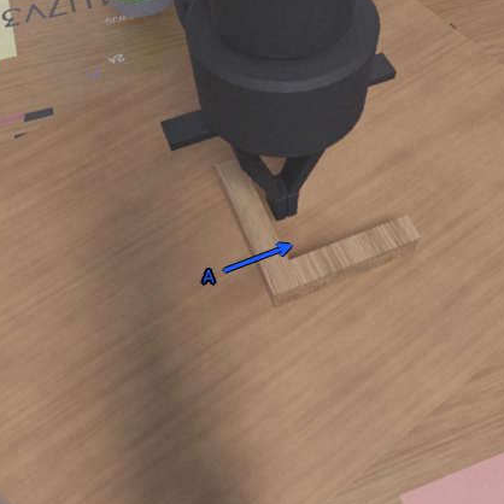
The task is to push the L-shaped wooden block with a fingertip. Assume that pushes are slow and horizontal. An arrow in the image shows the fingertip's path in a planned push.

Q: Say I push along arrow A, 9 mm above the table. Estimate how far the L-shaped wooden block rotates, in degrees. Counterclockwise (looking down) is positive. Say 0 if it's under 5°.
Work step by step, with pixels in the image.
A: The push goes from (225, 270) to (289, 246).
In the image, it goes mostly right.
The center of mass is at (298, 241).
The push's line passes through the center of mass.
Pushing right, through the center of mass, slides it with almost no turn.
Answer: 0
